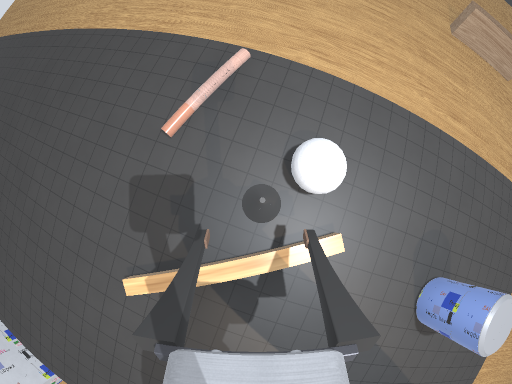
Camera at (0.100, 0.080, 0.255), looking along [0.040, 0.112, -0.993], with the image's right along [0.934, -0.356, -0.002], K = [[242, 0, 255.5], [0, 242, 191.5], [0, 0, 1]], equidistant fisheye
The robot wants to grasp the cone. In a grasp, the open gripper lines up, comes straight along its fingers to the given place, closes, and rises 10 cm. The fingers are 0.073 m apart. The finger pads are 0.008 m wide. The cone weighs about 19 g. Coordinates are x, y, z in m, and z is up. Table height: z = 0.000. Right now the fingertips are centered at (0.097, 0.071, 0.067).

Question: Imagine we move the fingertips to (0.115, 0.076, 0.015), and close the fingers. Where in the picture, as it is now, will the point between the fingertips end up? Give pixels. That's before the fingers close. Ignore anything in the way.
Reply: (271, 219)

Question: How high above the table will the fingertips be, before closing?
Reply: 0.015 m

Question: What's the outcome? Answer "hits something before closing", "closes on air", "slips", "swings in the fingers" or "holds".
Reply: closes on air
